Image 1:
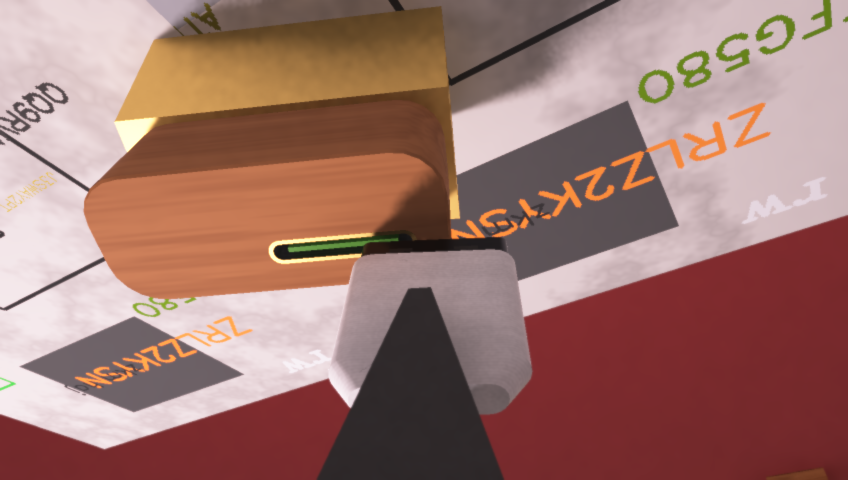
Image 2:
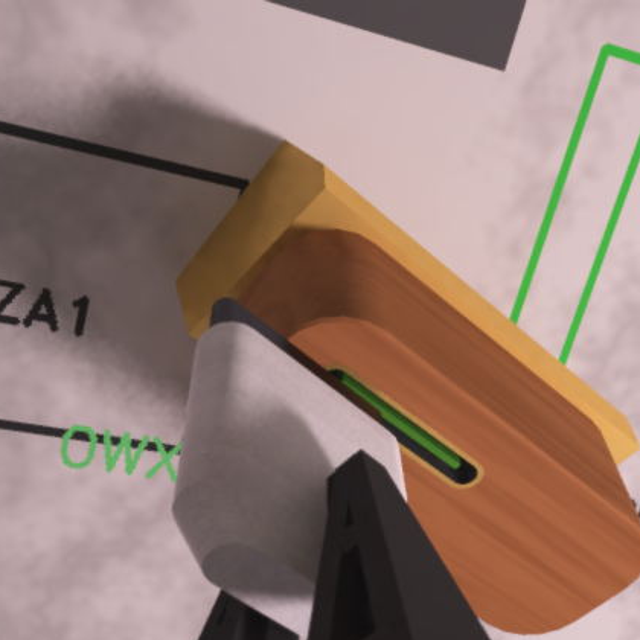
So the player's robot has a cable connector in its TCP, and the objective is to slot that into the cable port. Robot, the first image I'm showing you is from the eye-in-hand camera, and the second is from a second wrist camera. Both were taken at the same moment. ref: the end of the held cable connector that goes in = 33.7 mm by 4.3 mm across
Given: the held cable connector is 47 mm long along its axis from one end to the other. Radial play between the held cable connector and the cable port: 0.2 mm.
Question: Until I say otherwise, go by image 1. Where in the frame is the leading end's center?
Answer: (434, 246)
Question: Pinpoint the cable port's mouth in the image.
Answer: (342, 247)
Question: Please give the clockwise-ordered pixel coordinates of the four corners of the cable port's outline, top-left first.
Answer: (272, 244), (410, 232), (412, 249), (277, 260)
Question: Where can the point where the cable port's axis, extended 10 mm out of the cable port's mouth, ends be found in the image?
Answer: (336, 271)
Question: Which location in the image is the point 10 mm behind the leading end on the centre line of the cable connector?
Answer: (433, 271)
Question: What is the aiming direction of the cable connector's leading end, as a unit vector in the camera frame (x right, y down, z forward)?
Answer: [0.04, -0.55, 0.84]
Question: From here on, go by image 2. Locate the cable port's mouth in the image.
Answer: (401, 429)
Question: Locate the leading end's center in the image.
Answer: (300, 365)
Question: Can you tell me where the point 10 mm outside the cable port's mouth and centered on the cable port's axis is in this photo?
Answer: (407, 469)
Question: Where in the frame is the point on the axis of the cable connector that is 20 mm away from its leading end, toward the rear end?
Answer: (302, 451)
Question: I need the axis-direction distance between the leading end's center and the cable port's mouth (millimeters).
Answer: 2.9
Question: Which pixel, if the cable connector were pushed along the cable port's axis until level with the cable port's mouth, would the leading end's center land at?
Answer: (300, 354)
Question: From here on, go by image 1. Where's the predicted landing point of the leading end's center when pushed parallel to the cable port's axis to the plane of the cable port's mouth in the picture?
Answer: (434, 239)
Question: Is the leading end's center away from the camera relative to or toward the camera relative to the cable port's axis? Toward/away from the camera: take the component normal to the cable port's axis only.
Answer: toward
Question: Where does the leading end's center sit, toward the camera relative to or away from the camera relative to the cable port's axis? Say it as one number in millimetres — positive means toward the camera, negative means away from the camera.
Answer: 5.1
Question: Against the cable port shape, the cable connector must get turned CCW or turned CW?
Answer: CCW
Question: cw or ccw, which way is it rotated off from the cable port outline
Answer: cw
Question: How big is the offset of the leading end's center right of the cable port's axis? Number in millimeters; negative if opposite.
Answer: 21.6
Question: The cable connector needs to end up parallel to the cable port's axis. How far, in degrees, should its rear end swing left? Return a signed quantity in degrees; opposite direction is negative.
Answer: -1
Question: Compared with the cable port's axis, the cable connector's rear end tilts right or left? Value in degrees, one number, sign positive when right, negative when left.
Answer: -1
